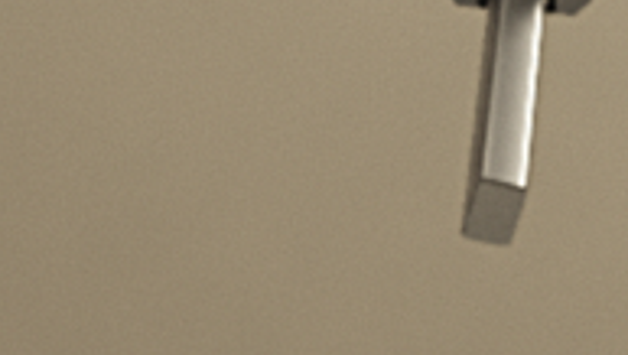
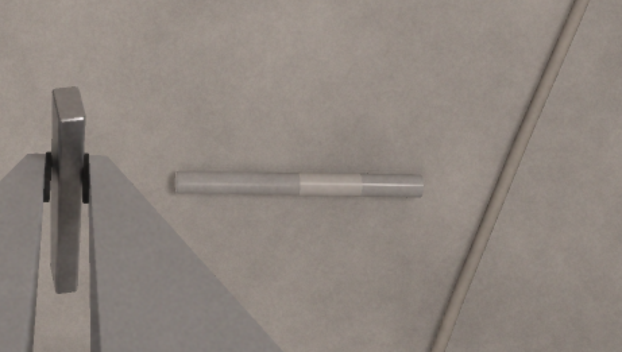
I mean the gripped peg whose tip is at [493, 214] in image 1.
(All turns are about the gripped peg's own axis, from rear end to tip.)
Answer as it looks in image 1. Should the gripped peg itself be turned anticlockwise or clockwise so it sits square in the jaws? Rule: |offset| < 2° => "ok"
Anticlockwise

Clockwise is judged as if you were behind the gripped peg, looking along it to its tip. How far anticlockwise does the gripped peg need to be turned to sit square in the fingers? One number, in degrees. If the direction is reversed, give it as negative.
-10.9
